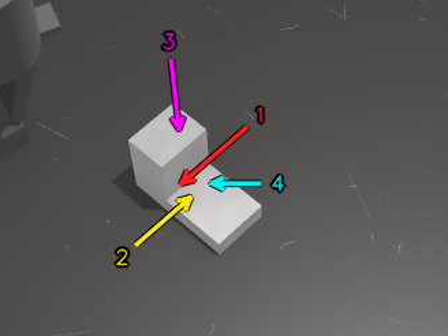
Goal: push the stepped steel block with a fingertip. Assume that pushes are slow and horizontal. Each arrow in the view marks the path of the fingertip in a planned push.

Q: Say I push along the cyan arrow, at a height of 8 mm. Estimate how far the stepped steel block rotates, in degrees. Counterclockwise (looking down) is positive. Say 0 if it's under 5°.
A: -22
